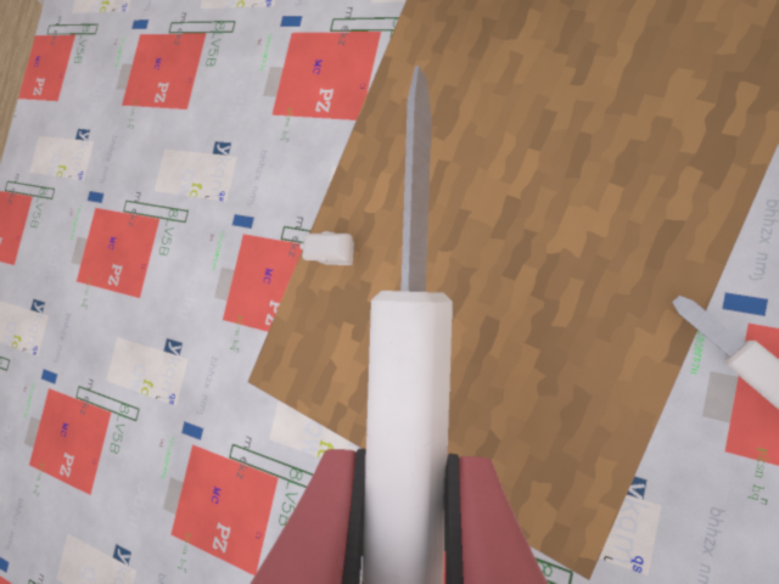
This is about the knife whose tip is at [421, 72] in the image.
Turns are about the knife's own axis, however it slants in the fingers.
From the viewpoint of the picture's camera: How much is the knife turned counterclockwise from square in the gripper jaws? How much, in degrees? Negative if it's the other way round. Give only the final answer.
19

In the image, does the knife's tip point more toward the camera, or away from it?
away
